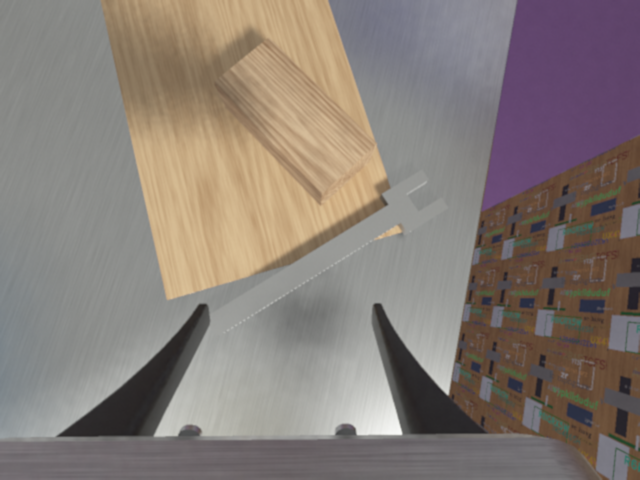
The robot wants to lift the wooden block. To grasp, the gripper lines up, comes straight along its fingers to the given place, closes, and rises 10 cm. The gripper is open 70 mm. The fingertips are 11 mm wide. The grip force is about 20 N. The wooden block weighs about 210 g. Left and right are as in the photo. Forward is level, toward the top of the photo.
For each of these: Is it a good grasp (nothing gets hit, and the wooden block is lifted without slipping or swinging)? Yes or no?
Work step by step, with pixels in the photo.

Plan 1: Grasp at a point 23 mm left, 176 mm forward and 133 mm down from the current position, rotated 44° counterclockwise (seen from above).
Open fingertips: [249, 130] and [305, 80]
Their height above the table: 23 mm
Way in: clear.
The fingers overlap it by 24 mm from their tips.
Width at the pads: 63 mm
Once gripped, the pads press on it head-on.
Weight: about 210 g
Center of mass: [295, 124]
The pads can hold that.
Answer: Yes
